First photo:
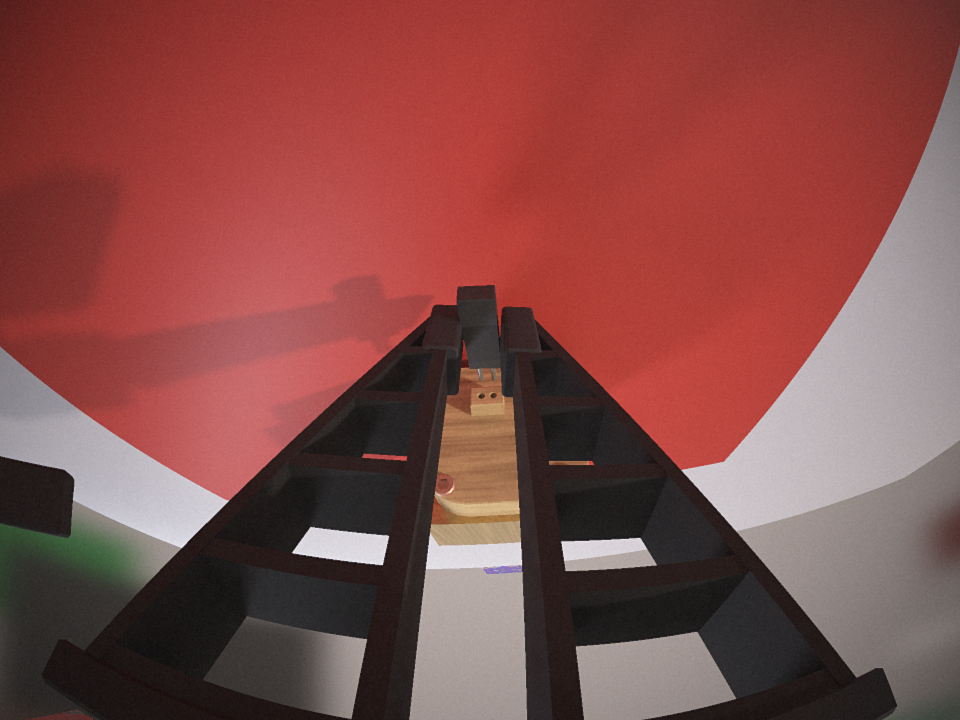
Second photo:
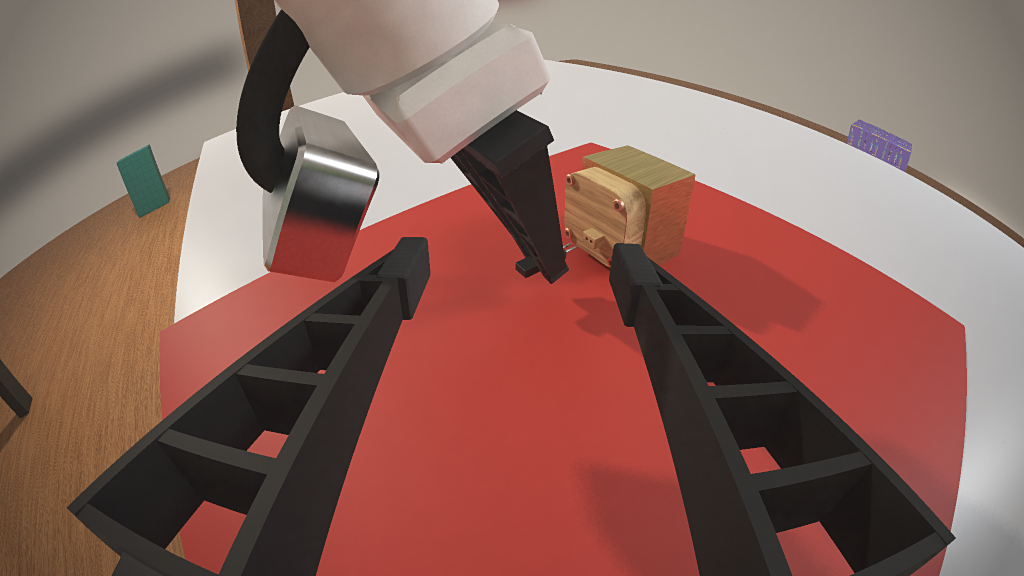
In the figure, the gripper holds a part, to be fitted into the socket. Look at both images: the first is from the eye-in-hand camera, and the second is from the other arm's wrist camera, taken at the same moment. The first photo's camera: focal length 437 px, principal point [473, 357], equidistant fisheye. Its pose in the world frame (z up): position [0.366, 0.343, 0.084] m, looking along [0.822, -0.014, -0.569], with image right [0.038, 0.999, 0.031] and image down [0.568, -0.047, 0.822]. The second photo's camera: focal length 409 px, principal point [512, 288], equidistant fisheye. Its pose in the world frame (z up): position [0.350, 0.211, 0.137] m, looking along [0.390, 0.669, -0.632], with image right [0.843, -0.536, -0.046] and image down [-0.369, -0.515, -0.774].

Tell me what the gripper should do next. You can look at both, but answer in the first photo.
Swing the part's rear end 3.0° to the right, pivoting on its tip. Turn it 3.8° anticlockwise, as seen from its rear end. Shift the part 0.6 mm away from the viewer. Then guide it straight in.

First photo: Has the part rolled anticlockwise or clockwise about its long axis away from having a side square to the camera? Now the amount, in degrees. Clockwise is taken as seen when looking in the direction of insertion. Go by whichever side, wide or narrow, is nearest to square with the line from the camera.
7.8° clockwise
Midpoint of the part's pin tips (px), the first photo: [487, 378]
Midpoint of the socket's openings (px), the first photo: [487, 395]
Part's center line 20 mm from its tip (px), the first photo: [481, 334]
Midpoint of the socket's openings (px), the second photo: [588, 240]
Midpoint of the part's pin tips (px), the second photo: [573, 245]
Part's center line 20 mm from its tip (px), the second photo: [543, 259]
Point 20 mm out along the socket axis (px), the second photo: [559, 253]
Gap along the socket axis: 10.2 mm
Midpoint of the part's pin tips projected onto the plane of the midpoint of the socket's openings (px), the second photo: [588, 239]
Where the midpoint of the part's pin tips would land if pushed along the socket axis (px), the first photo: [488, 397]

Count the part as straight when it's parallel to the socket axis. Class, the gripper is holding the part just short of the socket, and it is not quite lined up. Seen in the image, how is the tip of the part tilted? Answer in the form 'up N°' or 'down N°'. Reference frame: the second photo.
up 1.9°

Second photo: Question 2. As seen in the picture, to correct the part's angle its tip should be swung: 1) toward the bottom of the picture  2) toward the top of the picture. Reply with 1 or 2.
1
